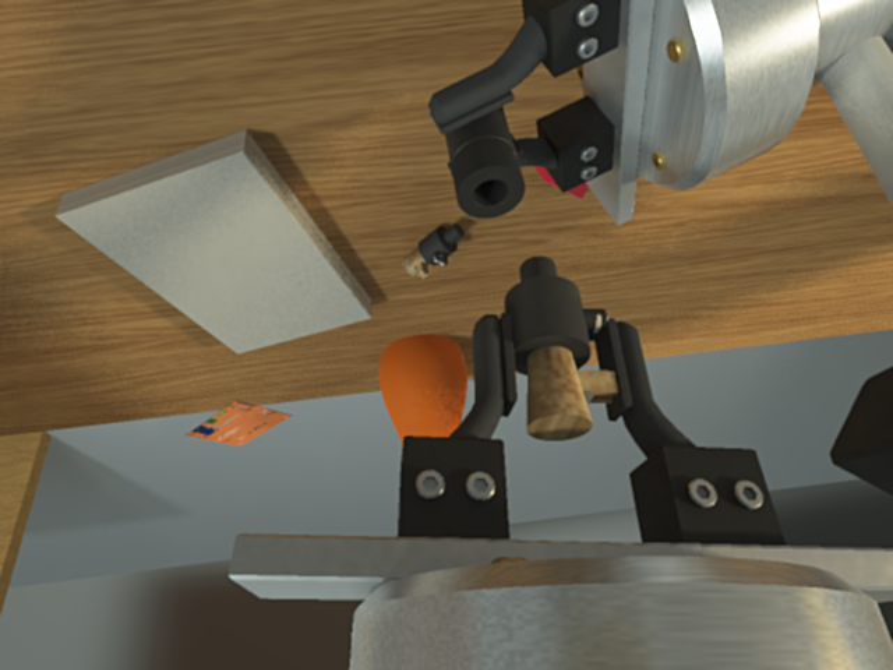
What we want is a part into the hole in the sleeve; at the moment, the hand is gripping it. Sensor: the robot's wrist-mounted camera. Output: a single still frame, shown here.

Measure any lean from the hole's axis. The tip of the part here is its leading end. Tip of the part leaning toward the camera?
No
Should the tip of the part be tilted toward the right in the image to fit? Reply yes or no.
no
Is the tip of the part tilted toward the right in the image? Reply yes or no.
yes
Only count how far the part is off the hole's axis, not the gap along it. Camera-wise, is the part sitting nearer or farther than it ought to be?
farther
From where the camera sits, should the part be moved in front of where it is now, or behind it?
in front
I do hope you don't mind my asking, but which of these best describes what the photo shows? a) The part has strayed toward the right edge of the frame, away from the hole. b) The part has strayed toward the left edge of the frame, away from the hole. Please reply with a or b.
a
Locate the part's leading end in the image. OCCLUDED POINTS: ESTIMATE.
(537, 267)
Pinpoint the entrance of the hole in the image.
(491, 193)
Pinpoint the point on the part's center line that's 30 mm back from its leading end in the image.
(553, 383)
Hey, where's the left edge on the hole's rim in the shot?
(474, 198)
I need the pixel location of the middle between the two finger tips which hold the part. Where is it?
(553, 324)
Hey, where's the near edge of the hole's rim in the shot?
(487, 181)
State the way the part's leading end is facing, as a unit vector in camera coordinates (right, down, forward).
[0.00, -0.82, 0.57]
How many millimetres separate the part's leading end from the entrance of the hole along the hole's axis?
20.3 mm
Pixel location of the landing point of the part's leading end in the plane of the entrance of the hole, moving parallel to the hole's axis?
(520, 204)
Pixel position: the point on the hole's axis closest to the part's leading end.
(506, 258)
